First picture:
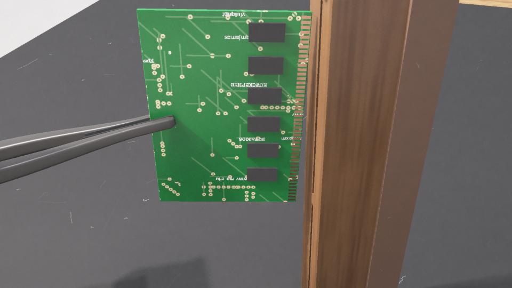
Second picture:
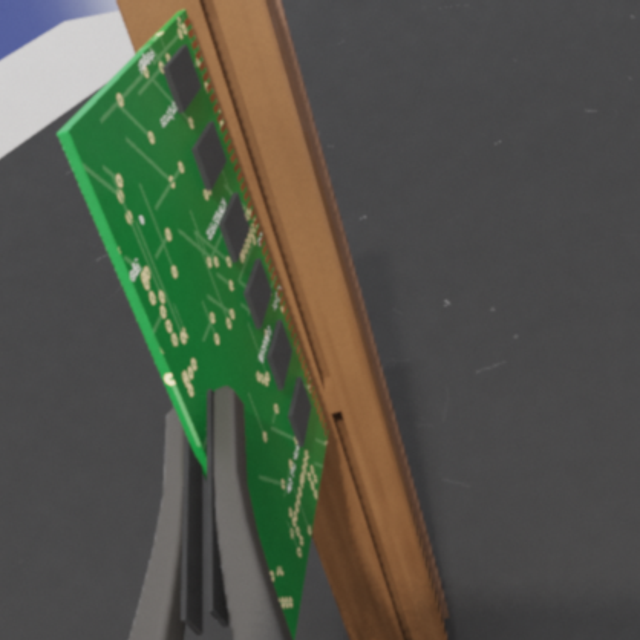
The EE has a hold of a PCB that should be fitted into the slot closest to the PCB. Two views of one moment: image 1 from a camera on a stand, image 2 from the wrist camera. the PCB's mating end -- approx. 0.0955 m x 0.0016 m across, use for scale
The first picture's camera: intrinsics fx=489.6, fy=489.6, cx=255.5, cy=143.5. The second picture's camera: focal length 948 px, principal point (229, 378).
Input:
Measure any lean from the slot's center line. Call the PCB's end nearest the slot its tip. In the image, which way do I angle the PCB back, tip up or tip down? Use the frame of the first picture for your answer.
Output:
Tip up

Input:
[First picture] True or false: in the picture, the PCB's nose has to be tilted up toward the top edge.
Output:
True

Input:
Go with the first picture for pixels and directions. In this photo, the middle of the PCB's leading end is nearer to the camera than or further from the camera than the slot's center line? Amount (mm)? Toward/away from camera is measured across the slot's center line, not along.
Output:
6.2 mm further

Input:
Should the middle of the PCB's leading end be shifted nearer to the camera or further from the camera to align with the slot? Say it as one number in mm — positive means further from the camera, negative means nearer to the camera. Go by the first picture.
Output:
-6.2

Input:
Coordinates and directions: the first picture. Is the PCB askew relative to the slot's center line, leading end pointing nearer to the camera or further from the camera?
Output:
Nearer

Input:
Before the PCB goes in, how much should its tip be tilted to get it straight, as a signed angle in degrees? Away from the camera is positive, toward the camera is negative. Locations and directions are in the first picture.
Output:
+6°

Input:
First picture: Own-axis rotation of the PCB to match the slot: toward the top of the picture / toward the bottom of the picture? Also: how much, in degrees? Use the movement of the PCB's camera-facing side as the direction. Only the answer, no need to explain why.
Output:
1 deg down

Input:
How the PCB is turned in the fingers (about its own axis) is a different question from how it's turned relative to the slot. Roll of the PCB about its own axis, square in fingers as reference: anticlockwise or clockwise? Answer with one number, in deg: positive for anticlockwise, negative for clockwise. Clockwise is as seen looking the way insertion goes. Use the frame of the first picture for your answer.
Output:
-9

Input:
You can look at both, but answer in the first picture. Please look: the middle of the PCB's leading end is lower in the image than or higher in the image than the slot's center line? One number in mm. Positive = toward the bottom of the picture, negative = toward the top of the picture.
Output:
2.5

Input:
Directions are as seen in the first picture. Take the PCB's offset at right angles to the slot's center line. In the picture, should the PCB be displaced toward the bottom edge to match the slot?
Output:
No
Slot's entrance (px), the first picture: (316, 110)
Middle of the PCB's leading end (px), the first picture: (302, 118)
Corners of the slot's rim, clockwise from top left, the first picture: (320, 2), (322, 5), (313, 193), (312, 190)
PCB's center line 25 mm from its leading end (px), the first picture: (245, 117)
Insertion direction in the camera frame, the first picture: [0.98, -0.14, 0.13]
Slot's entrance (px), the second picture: (271, 206)
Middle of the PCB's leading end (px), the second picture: (262, 245)
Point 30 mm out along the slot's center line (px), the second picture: (276, 274)
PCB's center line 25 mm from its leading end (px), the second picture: (241, 304)
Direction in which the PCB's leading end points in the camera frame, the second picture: [0.18, -0.55, 0.82]
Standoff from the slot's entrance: 4.9 mm
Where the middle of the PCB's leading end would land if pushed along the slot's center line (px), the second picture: (261, 234)
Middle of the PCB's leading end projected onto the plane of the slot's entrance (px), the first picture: (313, 116)
